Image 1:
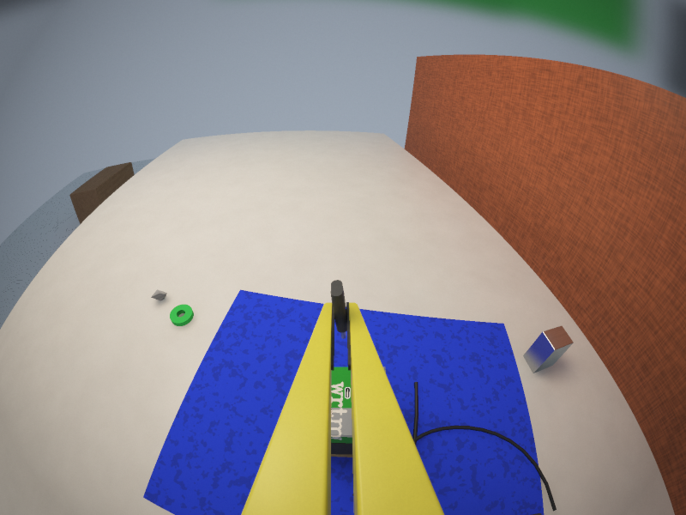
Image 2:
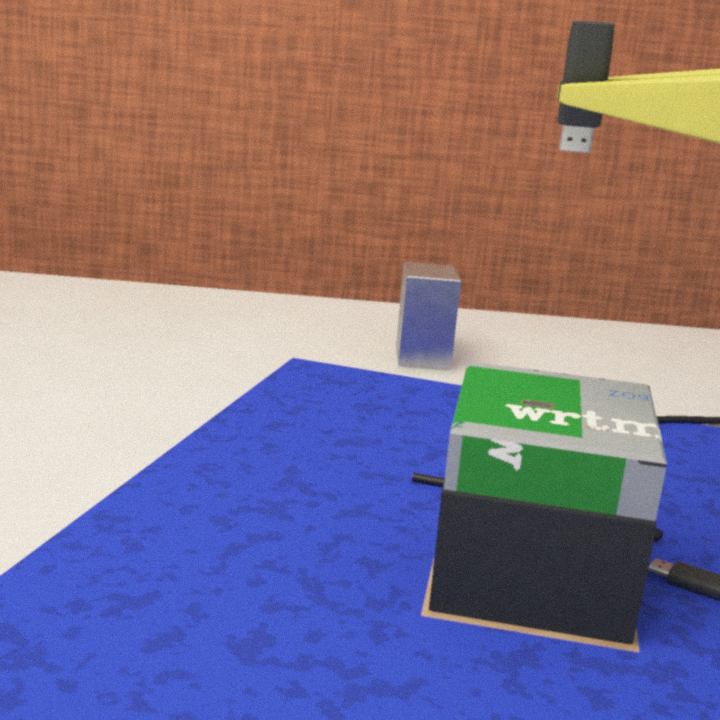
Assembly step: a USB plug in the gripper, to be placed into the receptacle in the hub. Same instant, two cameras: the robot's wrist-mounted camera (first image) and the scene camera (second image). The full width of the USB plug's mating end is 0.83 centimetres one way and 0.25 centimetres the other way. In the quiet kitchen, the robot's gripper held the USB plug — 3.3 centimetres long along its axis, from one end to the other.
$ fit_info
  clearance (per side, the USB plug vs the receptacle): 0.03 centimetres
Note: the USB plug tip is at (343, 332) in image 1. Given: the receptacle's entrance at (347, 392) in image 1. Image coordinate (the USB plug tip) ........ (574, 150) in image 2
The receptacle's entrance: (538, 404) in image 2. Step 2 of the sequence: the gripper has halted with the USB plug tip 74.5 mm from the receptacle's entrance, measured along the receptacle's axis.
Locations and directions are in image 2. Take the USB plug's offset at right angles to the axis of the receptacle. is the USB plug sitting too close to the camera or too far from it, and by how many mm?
too close to the camera, 1.6 mm
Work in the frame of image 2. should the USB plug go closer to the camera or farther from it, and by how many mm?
farther from the camera, 1.6 mm
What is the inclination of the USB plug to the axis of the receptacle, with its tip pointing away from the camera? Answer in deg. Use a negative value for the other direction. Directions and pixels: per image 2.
5
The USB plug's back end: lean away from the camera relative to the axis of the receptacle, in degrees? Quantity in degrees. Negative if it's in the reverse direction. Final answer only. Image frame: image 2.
-5
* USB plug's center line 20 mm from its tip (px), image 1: (339, 307)
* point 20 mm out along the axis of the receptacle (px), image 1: (347, 380)
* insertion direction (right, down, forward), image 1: [0.02, 0.80, 0.60]
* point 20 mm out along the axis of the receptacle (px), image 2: (547, 340)
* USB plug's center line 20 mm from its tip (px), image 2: (586, 74)
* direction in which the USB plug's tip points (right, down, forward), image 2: [-0.05, 0.90, 0.43]
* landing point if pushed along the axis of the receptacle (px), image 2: (537, 406)
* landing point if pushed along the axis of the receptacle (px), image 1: (345, 392)
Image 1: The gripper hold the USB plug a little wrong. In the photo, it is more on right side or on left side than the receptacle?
Left side
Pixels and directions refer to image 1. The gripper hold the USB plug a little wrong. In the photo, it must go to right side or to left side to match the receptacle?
Right side
